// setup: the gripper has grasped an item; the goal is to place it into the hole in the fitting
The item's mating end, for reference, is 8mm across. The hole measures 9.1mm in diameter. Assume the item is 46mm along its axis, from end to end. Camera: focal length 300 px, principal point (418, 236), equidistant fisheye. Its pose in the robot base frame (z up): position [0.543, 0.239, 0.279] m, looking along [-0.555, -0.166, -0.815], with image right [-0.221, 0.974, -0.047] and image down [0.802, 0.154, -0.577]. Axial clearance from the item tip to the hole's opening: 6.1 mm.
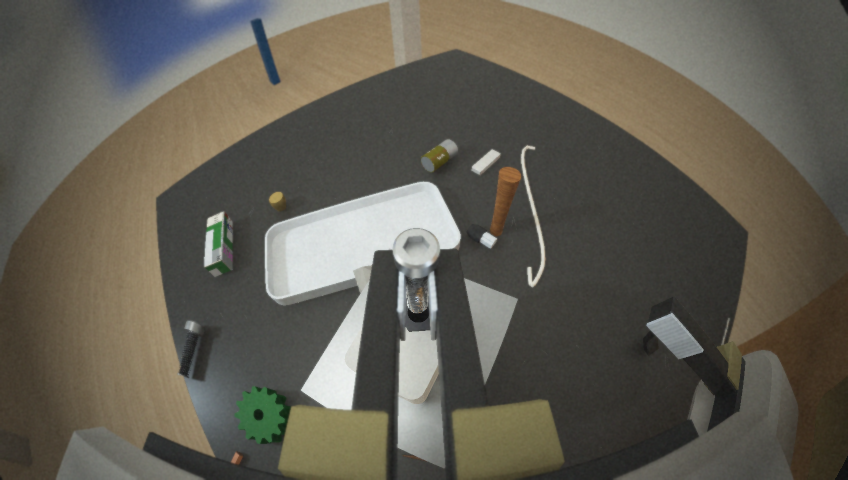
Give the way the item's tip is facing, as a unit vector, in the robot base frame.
[-0.05, -0.06, -1.00]
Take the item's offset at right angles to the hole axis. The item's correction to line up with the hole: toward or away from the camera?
Toward
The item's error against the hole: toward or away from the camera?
Away
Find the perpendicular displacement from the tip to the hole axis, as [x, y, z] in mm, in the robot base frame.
[1.0, 0.3, 0.0]
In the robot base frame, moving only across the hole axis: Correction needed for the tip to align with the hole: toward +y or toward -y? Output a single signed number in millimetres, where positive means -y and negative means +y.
0
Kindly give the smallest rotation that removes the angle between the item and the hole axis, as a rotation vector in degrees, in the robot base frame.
[3, -3, 0]
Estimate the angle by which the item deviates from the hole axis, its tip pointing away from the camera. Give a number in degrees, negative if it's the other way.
4
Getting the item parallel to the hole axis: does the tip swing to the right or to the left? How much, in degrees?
Right, 2°
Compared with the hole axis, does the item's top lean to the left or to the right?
Right
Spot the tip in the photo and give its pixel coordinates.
(417, 304)
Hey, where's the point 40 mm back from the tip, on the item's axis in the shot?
(416, 257)
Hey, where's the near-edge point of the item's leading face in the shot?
(418, 313)
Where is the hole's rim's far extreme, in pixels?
(417, 302)
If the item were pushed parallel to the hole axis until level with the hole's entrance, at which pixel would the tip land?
(418, 309)
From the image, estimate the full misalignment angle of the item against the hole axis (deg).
4°
